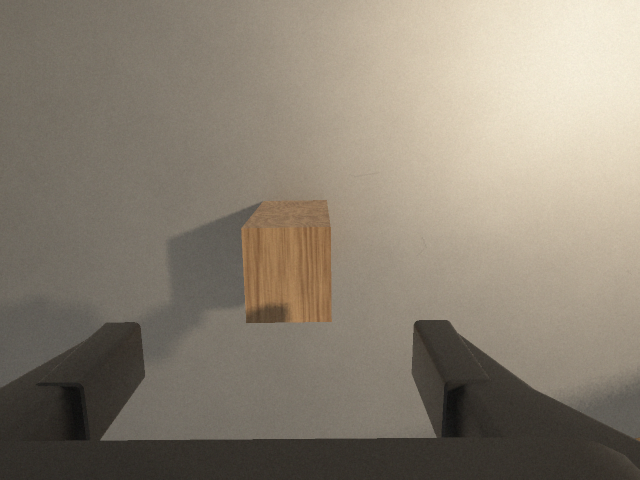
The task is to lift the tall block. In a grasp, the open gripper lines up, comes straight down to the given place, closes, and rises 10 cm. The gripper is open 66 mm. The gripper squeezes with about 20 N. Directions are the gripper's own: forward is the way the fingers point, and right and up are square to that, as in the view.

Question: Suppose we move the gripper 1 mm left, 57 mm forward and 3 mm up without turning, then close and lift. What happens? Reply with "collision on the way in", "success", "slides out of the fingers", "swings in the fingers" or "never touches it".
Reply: never touches it

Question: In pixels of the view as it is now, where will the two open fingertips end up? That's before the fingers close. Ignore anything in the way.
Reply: (196, 273) and (377, 271)

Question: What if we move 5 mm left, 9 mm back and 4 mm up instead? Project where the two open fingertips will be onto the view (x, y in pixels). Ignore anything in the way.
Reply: (107, 353) and (400, 351)

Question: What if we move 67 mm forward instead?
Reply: (206, 272) and (377, 271)

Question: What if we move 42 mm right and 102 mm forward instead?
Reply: (315, 249) and (458, 248)

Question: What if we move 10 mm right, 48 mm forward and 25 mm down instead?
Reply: (226, 354) and (411, 352)
